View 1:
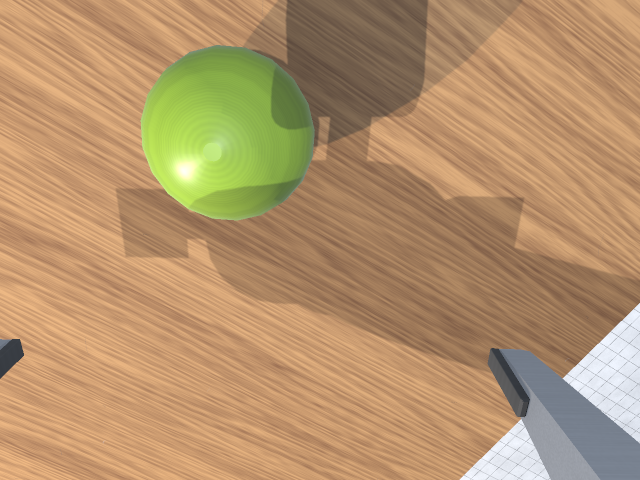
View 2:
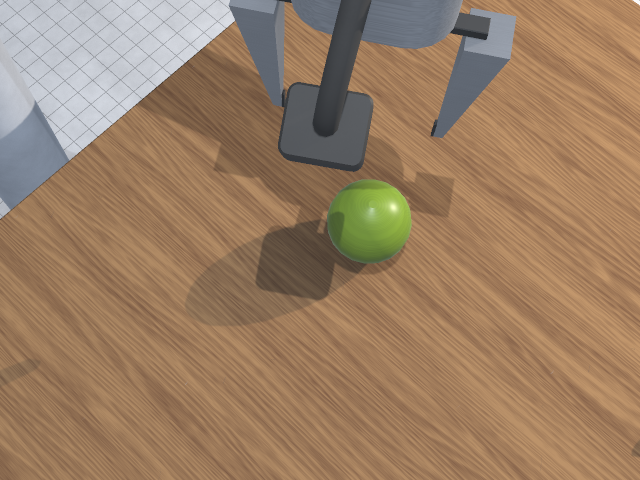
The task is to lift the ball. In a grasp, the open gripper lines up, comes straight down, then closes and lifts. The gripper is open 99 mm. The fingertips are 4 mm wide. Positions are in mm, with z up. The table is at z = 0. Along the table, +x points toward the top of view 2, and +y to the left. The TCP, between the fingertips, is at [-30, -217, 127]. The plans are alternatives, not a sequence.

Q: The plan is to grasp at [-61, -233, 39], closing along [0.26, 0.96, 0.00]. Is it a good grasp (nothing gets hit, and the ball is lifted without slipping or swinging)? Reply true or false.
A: true

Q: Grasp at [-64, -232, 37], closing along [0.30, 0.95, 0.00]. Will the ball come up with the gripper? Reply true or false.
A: true

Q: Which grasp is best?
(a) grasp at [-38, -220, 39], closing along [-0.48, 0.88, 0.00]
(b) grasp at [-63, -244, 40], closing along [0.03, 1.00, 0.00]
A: (b)

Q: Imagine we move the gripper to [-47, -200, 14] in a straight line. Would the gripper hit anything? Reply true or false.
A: true

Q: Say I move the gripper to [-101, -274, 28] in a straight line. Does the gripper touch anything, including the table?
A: Yes.

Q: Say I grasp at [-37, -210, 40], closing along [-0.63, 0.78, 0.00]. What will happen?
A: The fingers miss it, and close on air.

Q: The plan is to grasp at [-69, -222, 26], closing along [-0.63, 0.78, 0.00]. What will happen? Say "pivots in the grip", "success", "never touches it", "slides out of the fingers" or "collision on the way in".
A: success

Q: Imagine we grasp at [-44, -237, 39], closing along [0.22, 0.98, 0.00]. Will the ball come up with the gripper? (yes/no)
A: no

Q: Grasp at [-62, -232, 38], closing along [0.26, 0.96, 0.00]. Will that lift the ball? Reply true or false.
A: true
